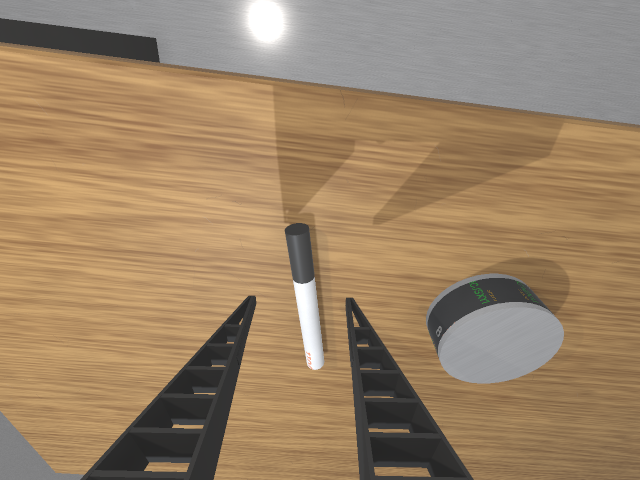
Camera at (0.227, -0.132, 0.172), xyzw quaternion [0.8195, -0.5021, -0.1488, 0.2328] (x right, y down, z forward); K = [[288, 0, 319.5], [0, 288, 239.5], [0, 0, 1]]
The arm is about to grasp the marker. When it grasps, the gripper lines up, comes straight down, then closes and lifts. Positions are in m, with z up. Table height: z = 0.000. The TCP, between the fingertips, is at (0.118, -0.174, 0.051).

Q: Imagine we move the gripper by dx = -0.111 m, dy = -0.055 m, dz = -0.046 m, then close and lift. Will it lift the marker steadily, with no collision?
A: No.

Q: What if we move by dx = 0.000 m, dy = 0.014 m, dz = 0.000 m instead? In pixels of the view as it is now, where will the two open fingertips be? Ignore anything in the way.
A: (233, 291) and (324, 293)

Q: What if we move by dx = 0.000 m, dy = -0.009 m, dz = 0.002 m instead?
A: (269, 307) and (359, 309)

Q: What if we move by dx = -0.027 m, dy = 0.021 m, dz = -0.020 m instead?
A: (218, 294) and (295, 296)
